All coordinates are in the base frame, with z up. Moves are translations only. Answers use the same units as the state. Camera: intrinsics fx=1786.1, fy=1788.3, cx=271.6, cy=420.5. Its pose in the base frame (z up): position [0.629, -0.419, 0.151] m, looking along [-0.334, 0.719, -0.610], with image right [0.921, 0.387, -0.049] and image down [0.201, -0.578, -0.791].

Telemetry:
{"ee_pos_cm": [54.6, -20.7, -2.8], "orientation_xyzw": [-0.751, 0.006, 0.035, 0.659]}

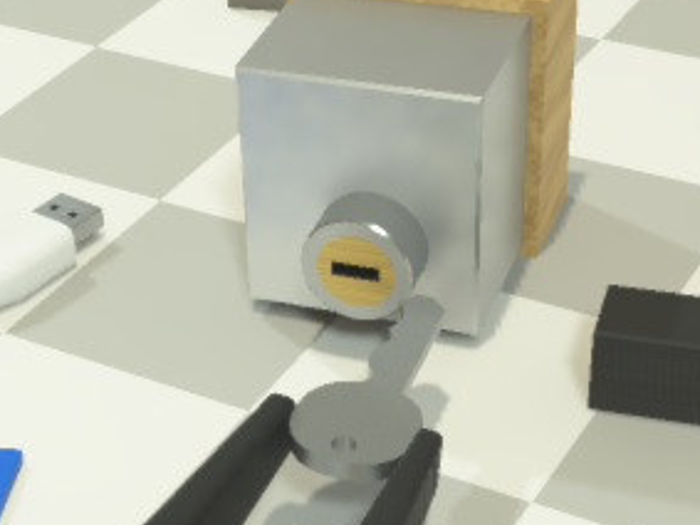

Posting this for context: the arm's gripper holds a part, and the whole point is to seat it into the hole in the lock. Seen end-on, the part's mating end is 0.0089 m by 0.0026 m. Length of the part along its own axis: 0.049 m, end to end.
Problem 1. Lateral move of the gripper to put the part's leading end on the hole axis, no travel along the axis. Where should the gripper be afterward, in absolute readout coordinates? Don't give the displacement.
[53.2, -20.8, -2.7]
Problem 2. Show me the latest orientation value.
[-0.751, 0.006, 0.035, 0.659]
